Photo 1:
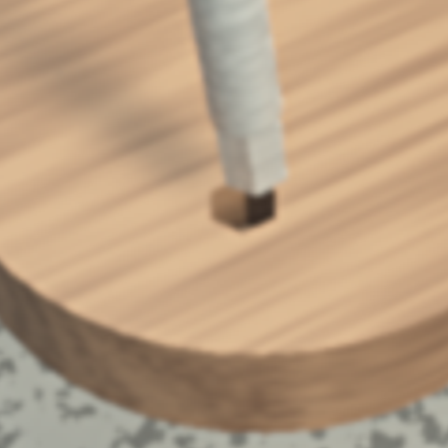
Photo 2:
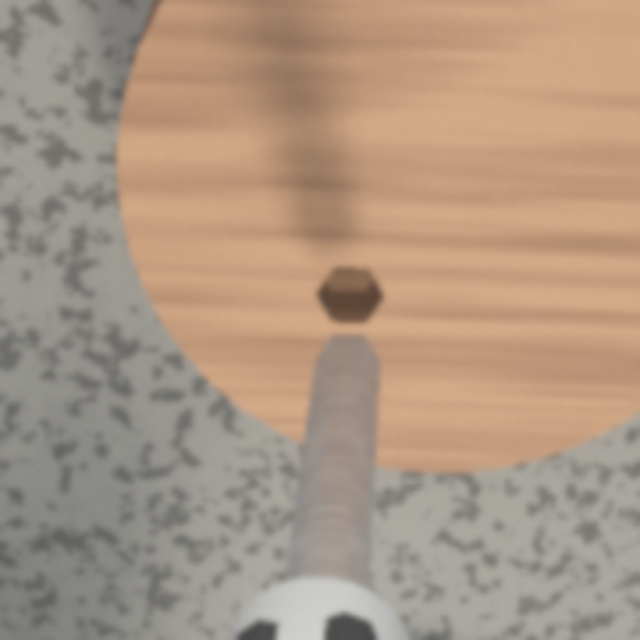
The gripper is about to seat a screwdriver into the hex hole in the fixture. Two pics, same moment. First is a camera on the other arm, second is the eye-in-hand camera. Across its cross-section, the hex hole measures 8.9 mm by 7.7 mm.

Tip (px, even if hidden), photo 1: (256, 172)
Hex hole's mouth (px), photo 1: (243, 204)
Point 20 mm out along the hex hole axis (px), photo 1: (236, 90)
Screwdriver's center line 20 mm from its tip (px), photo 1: (234, 43)
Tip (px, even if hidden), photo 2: (348, 360)
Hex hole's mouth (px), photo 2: (350, 295)
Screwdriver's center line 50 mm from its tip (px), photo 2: (330, 545)
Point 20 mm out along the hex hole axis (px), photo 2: (352, 365)
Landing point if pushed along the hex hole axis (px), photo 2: (347, 324)
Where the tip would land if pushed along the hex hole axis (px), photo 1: (258, 228)
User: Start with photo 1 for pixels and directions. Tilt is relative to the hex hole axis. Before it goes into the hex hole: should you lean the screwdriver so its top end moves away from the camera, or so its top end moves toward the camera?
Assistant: toward
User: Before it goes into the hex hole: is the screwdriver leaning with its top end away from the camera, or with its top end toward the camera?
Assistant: away
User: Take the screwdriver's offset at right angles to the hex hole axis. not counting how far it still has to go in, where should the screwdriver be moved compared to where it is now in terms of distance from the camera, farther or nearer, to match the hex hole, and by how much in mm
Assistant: farther, 3.7 mm
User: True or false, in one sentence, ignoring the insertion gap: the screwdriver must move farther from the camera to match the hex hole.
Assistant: True, it must move farther from the camera.
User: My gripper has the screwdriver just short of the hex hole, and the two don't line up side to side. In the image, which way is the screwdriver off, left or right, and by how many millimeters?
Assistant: Right, 1.7 mm
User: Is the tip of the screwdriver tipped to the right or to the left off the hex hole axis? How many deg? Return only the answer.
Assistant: Right, 5°
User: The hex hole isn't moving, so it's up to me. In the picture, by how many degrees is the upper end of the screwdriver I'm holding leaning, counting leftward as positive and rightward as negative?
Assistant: 5°
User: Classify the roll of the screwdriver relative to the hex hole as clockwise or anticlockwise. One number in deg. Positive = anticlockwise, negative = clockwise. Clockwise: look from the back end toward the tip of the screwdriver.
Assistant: 2
